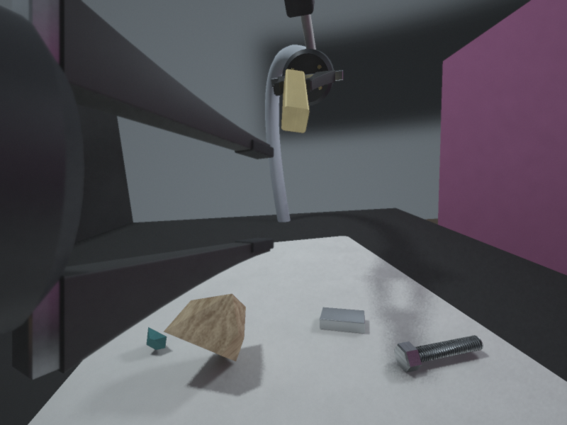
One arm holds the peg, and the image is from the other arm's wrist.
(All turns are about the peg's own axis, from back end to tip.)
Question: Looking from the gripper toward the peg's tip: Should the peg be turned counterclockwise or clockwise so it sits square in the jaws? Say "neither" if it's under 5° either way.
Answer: clockwise
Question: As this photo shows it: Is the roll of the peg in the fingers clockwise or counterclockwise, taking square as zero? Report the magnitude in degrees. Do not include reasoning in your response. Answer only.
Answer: clockwise, 17°
